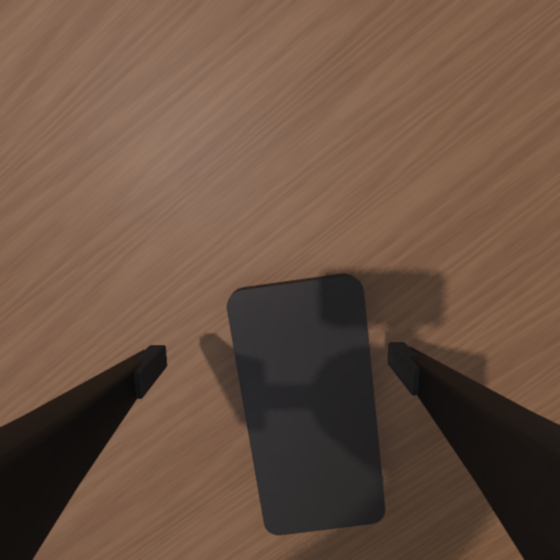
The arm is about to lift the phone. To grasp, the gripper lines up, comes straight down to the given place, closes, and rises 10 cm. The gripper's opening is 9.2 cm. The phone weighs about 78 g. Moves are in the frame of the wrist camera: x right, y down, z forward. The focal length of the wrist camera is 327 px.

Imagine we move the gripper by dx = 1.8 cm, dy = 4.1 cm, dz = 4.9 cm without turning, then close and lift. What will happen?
It's held firmly, and lifts cleanly.
